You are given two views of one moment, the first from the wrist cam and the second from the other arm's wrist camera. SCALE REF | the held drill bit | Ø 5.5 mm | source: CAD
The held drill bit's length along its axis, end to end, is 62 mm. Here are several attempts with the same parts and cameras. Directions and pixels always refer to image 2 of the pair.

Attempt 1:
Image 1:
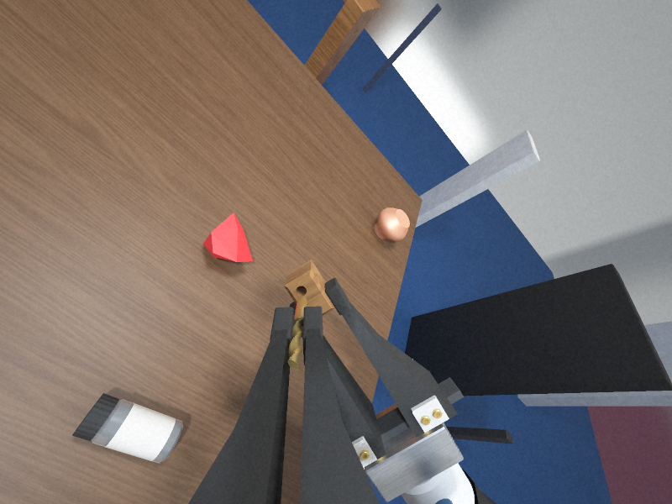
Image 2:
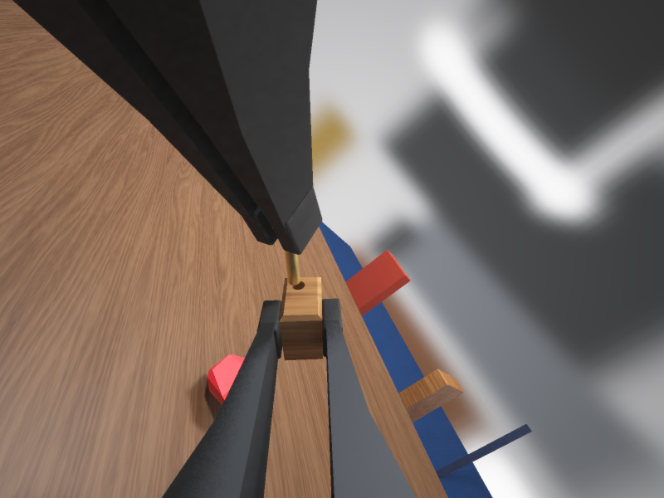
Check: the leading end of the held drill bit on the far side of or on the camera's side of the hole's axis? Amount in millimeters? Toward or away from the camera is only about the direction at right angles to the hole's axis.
camera's side, 3.5 mm
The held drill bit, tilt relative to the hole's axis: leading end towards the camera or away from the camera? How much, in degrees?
0 degrees
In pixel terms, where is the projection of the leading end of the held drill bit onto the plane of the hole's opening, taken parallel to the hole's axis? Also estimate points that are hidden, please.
[295, 290]

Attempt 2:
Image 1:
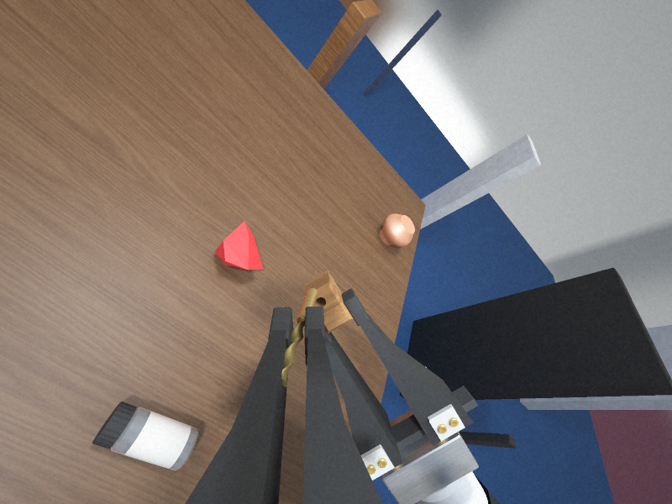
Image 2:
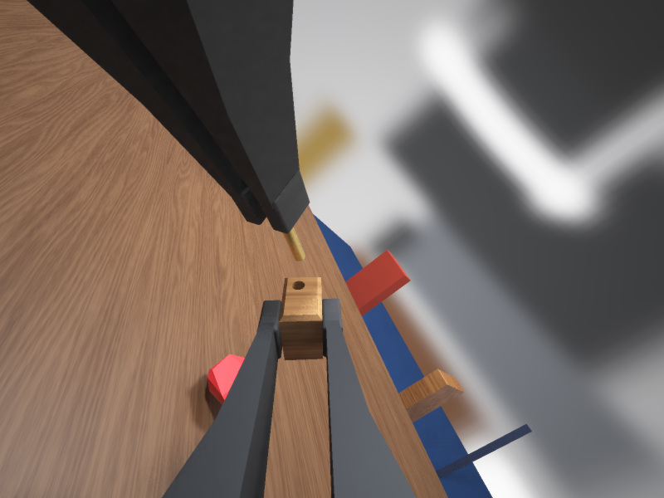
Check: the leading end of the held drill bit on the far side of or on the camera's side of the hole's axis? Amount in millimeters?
far side, 10.4 mm
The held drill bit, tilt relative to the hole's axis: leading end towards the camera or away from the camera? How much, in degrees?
away, 4 degrees
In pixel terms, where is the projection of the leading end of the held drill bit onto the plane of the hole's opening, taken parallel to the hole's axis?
[301, 271]

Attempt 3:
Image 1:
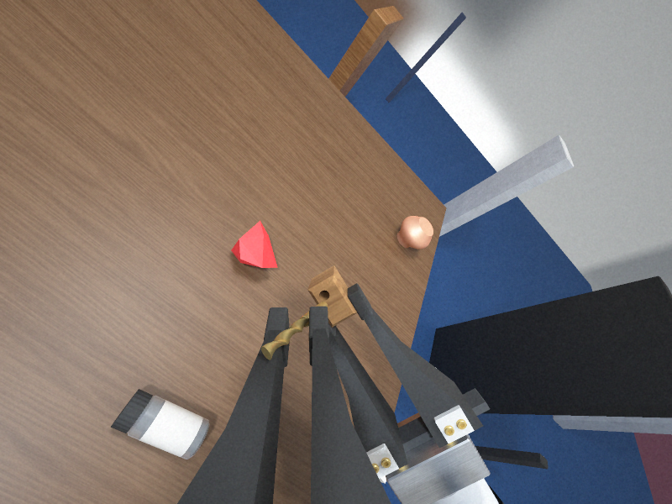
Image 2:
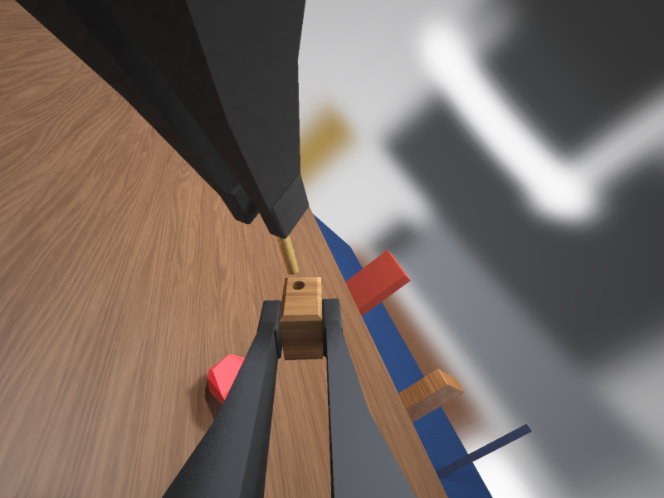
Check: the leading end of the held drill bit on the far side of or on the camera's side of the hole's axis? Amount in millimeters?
camera's side, 2.4 mm
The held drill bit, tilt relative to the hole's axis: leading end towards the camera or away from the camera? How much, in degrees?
towards, 13 degrees
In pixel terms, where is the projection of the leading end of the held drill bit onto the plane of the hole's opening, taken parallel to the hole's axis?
[294, 289]

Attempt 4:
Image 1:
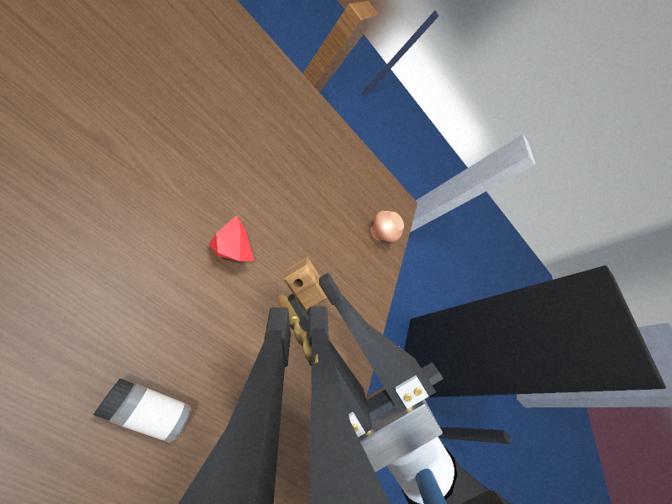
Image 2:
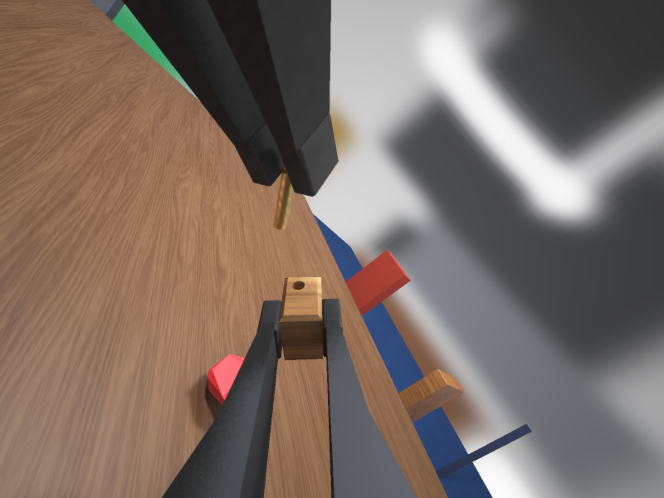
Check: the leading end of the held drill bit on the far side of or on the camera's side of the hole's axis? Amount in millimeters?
far side, 4.7 mm
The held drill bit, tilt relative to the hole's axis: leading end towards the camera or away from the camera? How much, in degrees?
away, 15 degrees
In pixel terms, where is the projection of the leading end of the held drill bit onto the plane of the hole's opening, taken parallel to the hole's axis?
[286, 280]

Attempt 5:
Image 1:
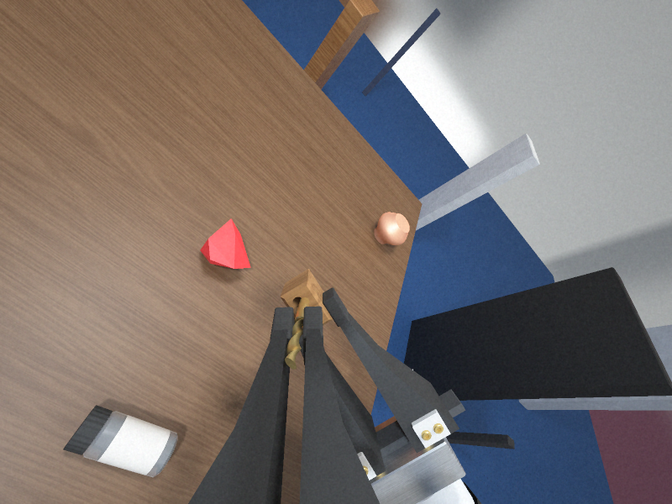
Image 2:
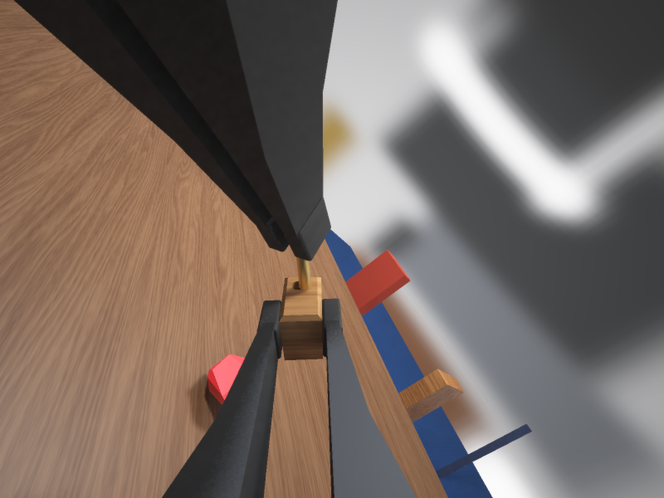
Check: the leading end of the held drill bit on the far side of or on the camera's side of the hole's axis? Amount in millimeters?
camera's side, 1.9 mm
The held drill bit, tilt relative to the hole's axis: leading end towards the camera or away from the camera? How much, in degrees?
towards, 2 degrees
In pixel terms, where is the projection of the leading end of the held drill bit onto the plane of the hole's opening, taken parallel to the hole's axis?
[305, 287]

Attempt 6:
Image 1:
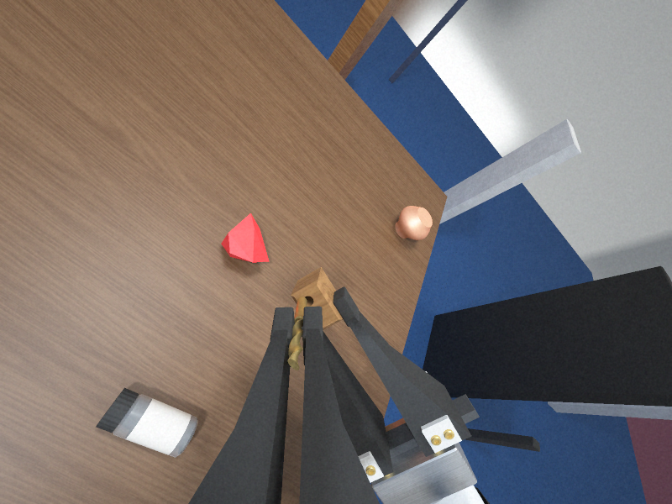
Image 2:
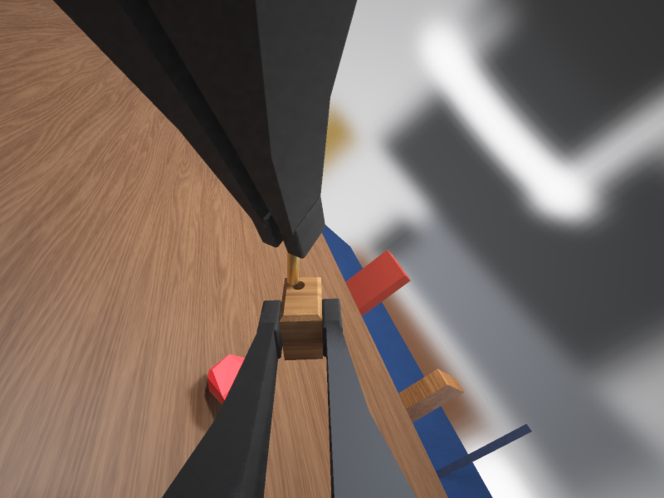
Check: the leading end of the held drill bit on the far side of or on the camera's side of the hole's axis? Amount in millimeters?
far side, 2.2 mm
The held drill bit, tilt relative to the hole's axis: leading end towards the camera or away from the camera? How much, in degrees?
away, 1 degree
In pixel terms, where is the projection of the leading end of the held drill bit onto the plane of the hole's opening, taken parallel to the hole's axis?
[292, 282]
